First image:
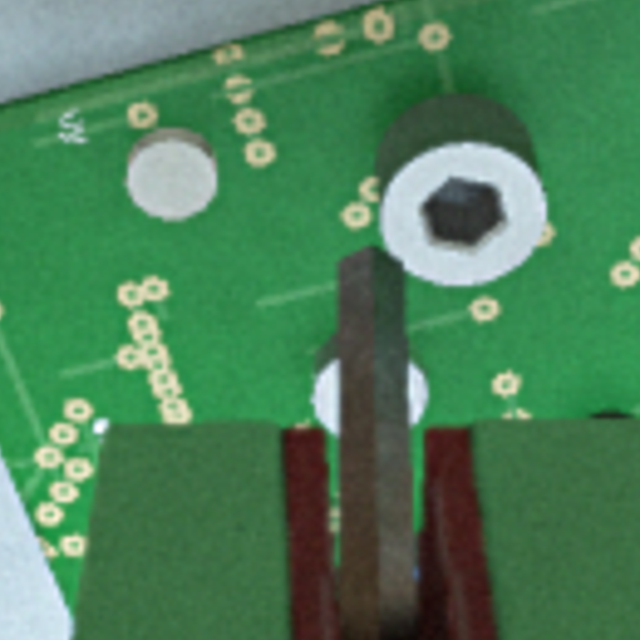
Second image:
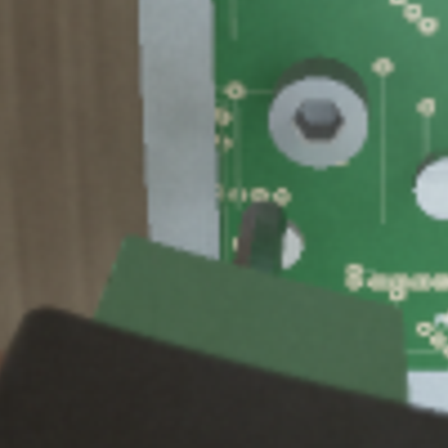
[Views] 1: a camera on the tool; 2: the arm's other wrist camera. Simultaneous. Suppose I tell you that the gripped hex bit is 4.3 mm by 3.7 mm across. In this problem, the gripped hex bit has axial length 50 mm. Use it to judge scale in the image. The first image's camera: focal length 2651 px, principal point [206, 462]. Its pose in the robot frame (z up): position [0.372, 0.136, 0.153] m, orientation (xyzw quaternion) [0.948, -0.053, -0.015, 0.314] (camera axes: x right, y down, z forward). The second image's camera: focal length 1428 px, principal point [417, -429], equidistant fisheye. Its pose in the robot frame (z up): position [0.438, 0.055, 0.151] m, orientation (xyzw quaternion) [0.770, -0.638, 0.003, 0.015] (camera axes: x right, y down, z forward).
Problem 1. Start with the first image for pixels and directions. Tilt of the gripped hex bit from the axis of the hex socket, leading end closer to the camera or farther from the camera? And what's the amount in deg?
0 degrees
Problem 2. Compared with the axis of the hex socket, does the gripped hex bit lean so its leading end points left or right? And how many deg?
3 degrees right
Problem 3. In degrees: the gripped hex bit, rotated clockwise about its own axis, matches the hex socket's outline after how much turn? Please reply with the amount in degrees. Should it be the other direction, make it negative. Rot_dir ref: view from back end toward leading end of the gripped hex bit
-16
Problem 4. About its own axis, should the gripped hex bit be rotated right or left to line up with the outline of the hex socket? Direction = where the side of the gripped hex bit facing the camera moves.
Left
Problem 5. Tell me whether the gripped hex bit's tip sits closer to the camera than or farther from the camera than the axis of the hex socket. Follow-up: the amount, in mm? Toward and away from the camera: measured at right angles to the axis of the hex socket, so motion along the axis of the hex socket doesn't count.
3.9 mm closer
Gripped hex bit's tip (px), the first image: [370, 273]
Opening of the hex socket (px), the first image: [463, 215]
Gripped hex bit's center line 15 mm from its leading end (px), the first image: [373, 432]
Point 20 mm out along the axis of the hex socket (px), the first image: [493, 407]
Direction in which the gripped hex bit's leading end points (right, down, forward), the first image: [0.04, -0.61, 0.79]
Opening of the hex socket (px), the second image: [318, 123]
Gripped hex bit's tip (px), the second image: [265, 216]
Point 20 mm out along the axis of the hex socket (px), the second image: [308, 210]
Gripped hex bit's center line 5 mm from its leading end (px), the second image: [261, 242]
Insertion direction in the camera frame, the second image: [-0.02, -0.02, 1.00]
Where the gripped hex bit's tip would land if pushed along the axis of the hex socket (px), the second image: [273, 168]
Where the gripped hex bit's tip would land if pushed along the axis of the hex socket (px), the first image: [360, 174]
